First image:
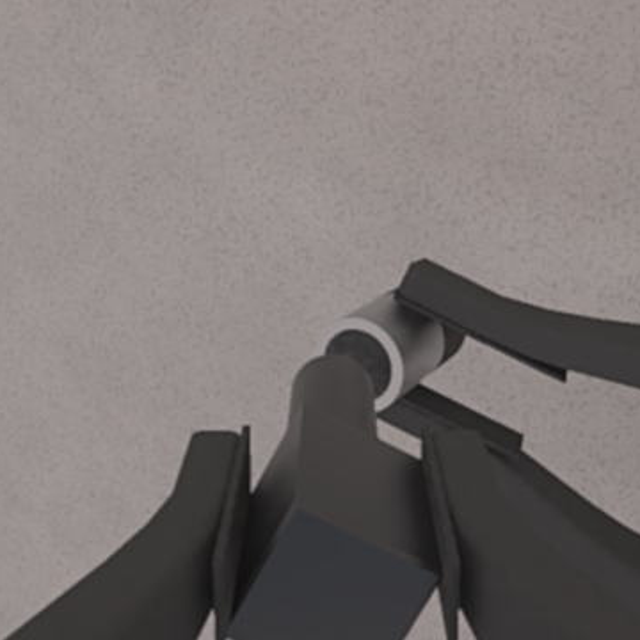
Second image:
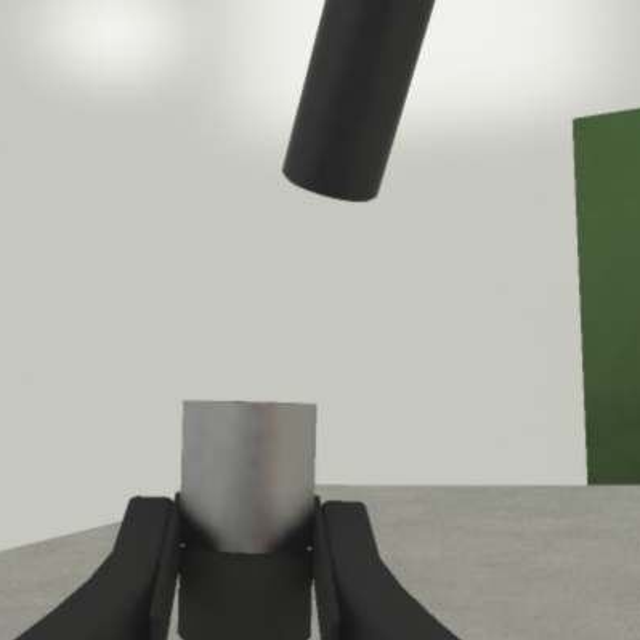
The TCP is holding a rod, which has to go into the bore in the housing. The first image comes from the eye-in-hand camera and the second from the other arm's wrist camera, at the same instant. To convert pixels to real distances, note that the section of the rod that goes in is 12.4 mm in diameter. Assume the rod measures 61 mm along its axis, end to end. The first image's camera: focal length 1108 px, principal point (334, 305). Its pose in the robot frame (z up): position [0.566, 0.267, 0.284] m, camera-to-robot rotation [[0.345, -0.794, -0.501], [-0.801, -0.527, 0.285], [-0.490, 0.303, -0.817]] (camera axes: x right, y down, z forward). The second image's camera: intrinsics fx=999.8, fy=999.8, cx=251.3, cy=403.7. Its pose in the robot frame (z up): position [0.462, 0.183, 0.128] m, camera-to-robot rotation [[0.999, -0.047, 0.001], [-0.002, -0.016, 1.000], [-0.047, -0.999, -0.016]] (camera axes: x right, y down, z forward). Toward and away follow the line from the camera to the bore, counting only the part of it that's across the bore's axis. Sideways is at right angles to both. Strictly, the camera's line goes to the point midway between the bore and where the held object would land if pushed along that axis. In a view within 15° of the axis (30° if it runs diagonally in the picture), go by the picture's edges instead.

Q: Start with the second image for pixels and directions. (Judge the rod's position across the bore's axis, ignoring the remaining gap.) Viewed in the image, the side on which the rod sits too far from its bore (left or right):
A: Right

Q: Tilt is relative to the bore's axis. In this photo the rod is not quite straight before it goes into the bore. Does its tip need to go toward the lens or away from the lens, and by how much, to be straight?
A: Toward the lens, 25°

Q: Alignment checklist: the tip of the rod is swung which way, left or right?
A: left

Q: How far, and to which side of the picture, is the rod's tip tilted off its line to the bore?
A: 13° to the left

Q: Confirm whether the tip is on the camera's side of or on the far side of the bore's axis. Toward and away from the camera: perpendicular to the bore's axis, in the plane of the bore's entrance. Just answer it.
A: camera's side

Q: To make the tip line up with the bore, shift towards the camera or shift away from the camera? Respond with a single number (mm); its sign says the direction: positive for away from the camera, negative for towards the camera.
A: 6
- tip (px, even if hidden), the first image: (332, 392)
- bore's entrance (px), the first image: (357, 365)
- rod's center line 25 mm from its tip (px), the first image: (332, 458)
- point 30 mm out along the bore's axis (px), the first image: (268, 423)
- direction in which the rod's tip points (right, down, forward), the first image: [0.00, -0.26, 0.96]
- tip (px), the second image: (328, 186)
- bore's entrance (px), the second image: (249, 402)
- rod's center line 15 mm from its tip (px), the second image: (362, 63)
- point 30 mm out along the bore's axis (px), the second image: (255, 171)
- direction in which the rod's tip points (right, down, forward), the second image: [-0.23, 0.87, 0.43]
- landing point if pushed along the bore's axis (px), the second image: (323, 404)
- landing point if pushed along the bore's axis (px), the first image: (406, 342)
